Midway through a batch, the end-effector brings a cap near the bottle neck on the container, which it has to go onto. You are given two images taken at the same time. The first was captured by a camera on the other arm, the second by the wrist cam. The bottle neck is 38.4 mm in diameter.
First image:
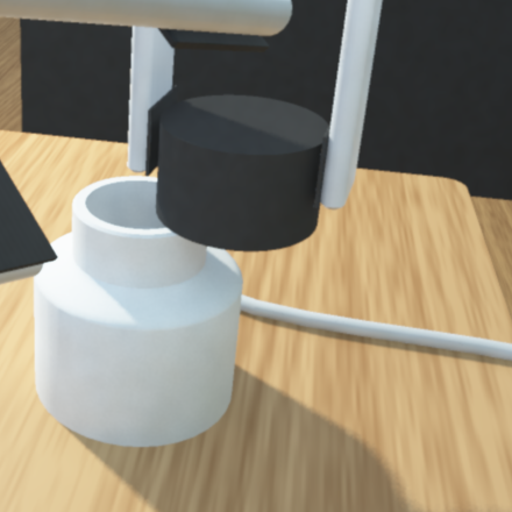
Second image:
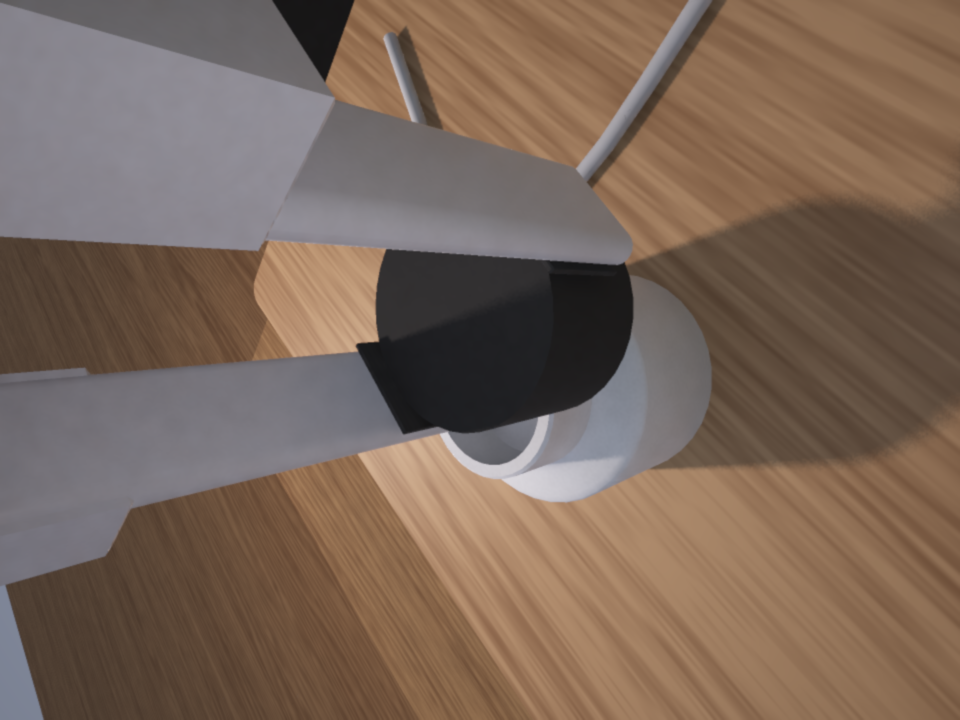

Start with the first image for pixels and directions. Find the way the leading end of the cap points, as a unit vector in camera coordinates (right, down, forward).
[-0.01, 0.91, 0.41]
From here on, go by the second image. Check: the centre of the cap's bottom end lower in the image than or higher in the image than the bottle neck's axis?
higher
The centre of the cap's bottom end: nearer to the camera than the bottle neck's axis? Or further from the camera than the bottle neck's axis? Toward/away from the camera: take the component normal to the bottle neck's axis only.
nearer
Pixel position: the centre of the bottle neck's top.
(484, 398)
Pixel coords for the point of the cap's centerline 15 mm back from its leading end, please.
(494, 311)
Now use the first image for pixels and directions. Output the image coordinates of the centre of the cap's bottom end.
(235, 213)
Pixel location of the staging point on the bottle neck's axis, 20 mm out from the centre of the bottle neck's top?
(143, 137)
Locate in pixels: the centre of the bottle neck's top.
(140, 203)
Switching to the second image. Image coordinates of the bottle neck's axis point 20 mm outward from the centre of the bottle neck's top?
(421, 410)
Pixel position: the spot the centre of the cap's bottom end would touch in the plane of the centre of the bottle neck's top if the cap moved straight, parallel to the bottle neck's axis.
(540, 309)
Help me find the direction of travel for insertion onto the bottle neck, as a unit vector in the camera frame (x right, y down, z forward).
[0.66, -0.08, 0.74]
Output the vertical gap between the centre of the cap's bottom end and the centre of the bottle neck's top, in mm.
0.2 mm
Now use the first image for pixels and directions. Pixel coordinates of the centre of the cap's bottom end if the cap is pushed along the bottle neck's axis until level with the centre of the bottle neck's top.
(235, 213)
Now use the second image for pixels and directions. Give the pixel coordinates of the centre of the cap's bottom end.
(540, 309)
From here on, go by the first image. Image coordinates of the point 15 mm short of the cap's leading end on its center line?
(240, 163)
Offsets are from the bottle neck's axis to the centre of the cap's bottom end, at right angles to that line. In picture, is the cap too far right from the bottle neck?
Yes
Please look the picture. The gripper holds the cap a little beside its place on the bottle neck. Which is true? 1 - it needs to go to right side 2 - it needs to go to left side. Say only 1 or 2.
2
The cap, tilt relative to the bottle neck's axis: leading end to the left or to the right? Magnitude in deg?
0°
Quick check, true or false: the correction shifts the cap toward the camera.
False
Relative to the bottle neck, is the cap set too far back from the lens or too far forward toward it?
Too far forward toward the lens, 2.2 mm.
